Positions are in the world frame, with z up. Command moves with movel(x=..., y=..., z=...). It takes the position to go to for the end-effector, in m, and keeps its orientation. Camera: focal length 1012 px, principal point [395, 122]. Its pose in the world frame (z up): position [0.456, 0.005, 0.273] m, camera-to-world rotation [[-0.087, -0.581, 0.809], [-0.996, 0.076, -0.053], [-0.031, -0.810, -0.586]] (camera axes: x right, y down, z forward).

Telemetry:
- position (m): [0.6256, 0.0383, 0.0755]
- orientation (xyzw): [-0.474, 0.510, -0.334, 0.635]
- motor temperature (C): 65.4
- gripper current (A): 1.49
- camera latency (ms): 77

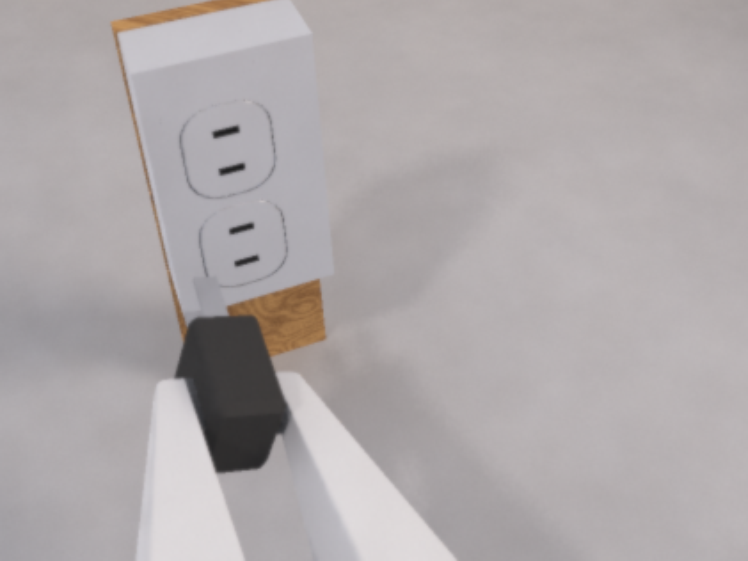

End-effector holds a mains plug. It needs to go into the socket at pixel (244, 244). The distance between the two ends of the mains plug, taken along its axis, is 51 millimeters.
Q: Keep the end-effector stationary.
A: movel(x=0.6256, y=0.0383, z=0.0755)
